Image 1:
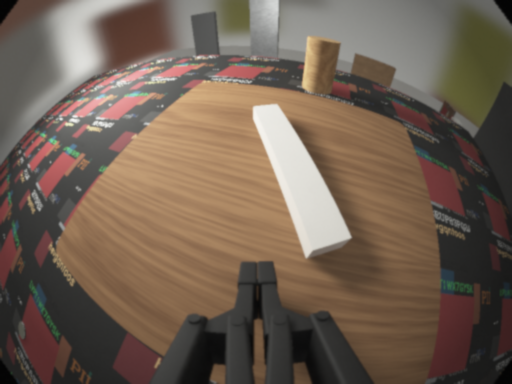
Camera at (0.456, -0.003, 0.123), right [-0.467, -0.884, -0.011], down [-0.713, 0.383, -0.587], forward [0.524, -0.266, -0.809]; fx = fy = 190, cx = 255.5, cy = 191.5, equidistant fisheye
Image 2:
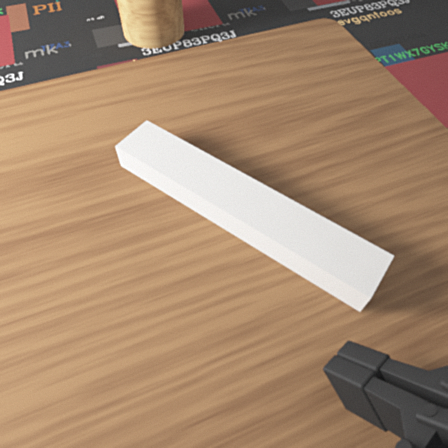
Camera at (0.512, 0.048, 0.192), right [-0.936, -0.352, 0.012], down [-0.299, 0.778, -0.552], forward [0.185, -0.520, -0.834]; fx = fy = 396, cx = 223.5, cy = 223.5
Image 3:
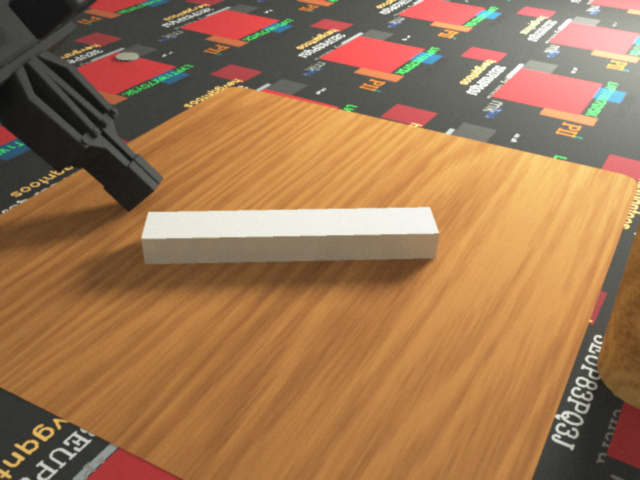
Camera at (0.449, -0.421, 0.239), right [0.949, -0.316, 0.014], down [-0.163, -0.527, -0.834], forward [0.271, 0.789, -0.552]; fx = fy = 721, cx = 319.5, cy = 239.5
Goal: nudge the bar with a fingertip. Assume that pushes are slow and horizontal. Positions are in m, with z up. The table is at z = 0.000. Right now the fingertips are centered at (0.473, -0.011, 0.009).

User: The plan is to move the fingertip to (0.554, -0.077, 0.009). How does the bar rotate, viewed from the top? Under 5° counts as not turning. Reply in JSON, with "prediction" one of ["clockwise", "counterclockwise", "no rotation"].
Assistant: {"prediction": "no rotation"}
